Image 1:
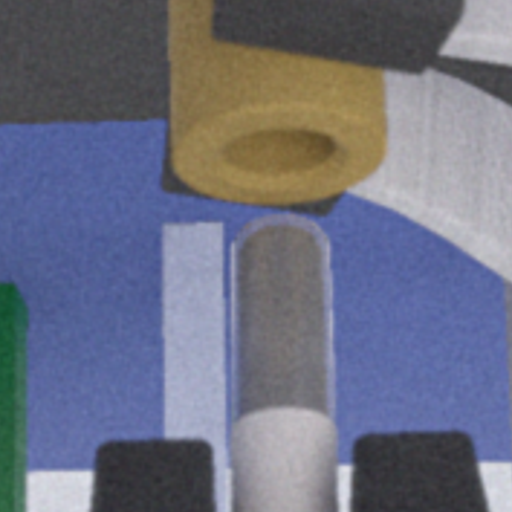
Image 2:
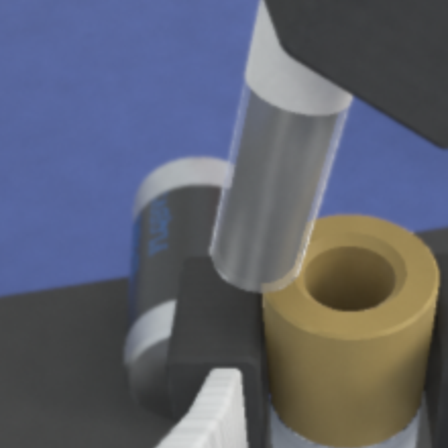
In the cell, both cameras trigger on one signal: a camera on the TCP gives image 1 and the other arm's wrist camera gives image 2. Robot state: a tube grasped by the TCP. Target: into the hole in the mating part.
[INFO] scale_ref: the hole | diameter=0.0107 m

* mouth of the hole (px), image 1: (279, 161)
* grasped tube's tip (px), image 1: (280, 241)
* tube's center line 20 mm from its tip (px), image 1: (283, 414)
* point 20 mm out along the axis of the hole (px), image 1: (285, 367)
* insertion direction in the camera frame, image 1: [-0.02, -0.99, 0.15]
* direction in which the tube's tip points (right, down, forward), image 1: [0.01, -0.92, 0.38]
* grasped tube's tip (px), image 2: (254, 264)
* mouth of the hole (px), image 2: (349, 270)
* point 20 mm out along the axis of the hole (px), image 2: (355, 123)
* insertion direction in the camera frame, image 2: [0.03, 0.67, 0.74]
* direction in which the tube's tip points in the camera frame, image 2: [-0.21, 0.70, 0.68]
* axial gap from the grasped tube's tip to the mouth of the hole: 3.5 mm
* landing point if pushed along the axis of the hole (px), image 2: (255, 287)
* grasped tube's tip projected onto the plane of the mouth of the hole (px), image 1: (279, 208)

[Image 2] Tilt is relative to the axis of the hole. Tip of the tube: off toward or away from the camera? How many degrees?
Toward, 4°

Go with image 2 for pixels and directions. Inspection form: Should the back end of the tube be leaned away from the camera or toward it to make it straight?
The back end should be leaned 4° toward the camera.

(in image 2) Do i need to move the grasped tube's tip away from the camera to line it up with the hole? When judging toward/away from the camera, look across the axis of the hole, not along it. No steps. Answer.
yes

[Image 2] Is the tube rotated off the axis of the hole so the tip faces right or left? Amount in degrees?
14° left
